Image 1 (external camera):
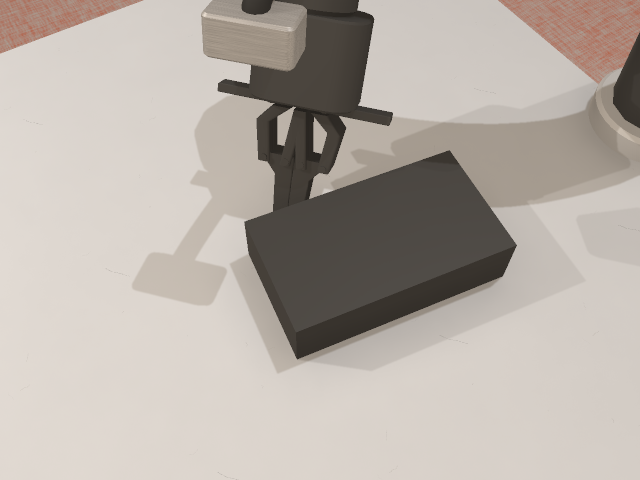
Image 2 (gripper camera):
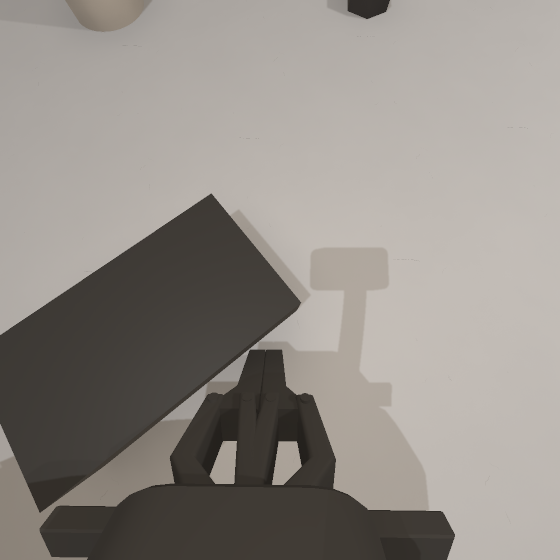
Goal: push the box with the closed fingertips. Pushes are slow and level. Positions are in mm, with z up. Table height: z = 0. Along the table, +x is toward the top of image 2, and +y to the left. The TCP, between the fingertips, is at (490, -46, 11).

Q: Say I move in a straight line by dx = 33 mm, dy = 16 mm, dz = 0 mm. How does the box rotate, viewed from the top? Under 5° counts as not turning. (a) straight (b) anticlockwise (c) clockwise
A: b
